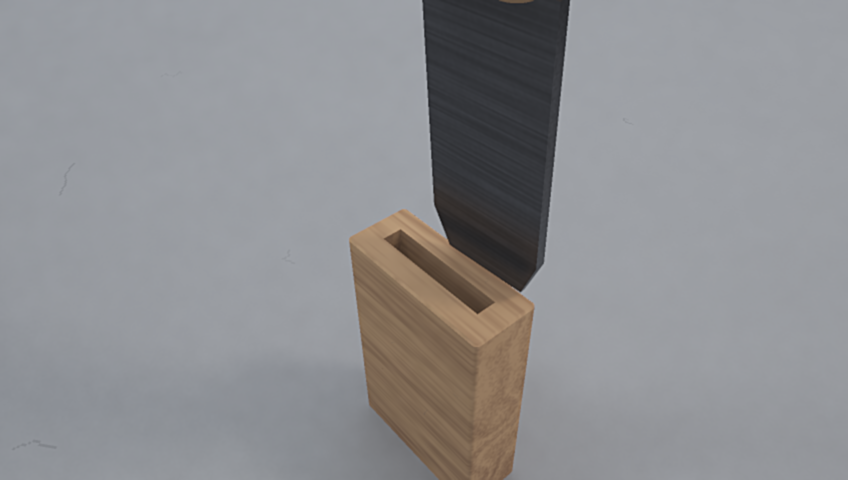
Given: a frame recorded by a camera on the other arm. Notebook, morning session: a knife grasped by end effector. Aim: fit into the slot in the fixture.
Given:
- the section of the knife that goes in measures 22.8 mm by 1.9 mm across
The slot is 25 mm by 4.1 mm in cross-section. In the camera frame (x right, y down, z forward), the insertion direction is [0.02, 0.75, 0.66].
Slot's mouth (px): [436, 268]
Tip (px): [485, 266]
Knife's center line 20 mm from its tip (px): [486, 174]
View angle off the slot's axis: 46 degrees
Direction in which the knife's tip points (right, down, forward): [0.05, 0.73, 0.68]
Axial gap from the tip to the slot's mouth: 0.0011 m
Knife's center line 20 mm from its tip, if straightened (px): [491, 171]
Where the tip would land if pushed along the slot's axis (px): [485, 270]

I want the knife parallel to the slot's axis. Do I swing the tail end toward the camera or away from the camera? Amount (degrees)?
2 degrees away

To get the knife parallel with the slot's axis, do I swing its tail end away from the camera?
Yes

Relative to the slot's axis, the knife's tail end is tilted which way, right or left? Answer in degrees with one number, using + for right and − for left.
-2

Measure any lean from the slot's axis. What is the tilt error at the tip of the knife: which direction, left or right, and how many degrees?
Right, 2°

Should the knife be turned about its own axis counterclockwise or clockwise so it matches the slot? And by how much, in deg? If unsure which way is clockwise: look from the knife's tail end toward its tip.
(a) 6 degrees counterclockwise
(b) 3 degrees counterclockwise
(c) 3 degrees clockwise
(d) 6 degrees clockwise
c

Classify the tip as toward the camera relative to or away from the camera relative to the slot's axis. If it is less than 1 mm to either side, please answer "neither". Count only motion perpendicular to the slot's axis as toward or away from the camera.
neither
